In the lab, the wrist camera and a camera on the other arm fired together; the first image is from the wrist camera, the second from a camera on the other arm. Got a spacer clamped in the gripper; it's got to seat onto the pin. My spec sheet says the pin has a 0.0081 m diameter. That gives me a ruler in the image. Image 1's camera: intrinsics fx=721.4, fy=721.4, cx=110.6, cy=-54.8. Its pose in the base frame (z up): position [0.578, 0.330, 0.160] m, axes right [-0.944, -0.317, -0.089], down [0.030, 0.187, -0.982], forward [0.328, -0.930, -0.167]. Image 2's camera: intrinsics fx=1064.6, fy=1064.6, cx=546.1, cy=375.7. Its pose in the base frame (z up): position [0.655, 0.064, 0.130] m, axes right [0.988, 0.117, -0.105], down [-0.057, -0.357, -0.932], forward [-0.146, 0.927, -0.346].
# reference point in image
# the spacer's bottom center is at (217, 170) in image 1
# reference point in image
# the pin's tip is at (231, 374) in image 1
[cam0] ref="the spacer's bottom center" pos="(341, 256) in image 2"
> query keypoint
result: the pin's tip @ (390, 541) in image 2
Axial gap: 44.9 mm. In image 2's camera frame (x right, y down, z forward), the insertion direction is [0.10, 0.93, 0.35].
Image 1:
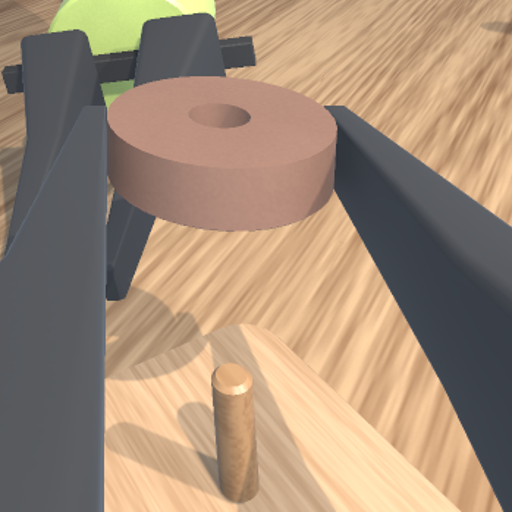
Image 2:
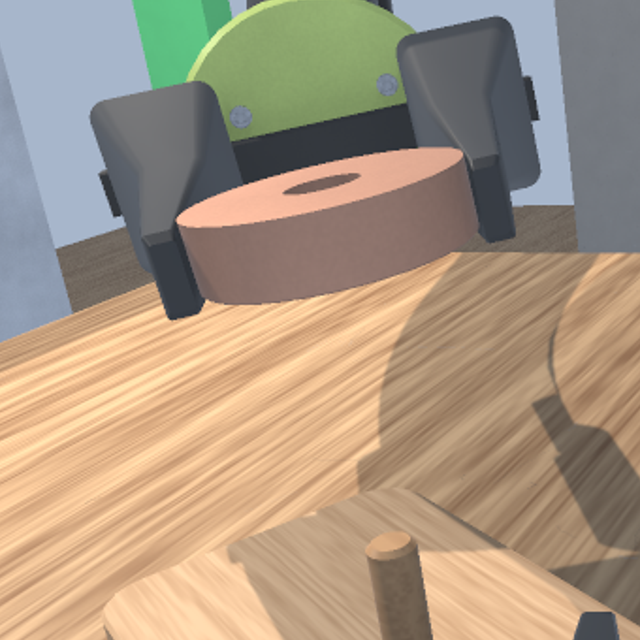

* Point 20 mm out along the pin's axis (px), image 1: (225, 283)
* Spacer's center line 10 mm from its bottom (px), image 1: (219, 118)
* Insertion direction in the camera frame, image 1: [0.09, 0.98, 0.17]
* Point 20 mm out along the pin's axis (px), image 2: (369, 423)
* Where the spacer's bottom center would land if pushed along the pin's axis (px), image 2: (390, 531)
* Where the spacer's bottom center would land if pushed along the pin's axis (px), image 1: (232, 387)

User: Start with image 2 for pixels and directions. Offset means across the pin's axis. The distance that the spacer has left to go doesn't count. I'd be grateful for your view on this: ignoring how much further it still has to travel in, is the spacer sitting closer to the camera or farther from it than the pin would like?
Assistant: farther

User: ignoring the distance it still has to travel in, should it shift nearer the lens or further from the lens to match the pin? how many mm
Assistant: nearer the lens, 3 mm

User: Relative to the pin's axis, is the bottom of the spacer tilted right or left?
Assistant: Right

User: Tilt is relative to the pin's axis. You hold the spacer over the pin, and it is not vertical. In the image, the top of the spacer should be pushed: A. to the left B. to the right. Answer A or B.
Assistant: B

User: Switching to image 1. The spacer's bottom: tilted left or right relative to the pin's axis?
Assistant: Left

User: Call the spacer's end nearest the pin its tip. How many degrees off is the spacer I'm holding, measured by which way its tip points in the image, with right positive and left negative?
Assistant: -5°
